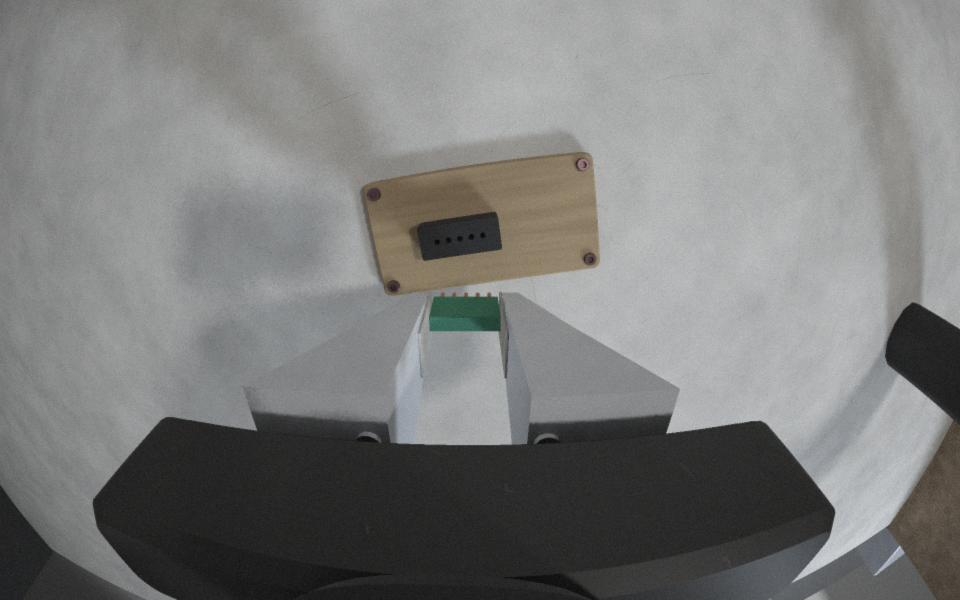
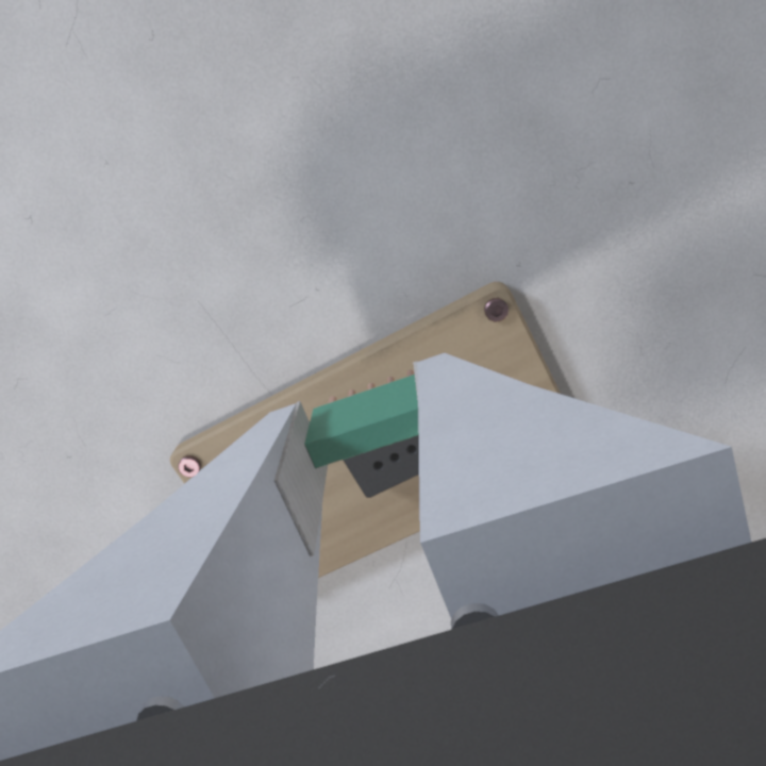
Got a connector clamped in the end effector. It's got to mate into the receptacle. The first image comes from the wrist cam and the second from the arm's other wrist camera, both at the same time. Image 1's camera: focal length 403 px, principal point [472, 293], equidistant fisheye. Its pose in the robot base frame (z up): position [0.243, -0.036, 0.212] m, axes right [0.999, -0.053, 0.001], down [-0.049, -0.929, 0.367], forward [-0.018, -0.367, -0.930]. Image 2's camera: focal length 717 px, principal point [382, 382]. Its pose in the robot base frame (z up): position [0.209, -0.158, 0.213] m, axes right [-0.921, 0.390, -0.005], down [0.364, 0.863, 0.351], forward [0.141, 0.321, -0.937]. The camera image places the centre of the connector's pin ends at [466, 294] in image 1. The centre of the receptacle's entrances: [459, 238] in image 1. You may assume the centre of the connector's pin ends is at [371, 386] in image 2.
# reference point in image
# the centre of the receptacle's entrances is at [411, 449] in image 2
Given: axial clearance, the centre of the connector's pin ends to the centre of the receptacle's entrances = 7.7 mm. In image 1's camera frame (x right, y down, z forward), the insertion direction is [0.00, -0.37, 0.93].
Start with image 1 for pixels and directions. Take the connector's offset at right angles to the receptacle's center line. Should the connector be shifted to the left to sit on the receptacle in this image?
Yes

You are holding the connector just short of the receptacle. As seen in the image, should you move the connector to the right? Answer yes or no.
No

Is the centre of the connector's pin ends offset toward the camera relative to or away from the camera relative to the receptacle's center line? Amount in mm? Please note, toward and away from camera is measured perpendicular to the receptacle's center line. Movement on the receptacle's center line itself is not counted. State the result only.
Away, 23 mm

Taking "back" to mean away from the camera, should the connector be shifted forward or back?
forward

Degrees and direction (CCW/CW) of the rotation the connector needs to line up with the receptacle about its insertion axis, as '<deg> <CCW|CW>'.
8 CCW

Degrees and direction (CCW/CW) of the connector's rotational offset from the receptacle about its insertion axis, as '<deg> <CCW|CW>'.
8 CW
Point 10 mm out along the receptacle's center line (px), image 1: [458, 244]
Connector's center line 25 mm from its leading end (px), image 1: [465, 318]
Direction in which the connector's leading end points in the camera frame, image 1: [0.00, -0.37, 0.93]
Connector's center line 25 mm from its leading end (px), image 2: [369, 428]
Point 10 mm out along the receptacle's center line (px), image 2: [413, 466]
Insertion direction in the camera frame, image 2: [0.00, -0.35, 0.94]
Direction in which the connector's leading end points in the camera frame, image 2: [0.00, -0.35, 0.94]
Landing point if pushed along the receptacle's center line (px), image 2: [371, 376]
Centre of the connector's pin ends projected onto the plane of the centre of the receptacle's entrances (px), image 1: [466, 288]
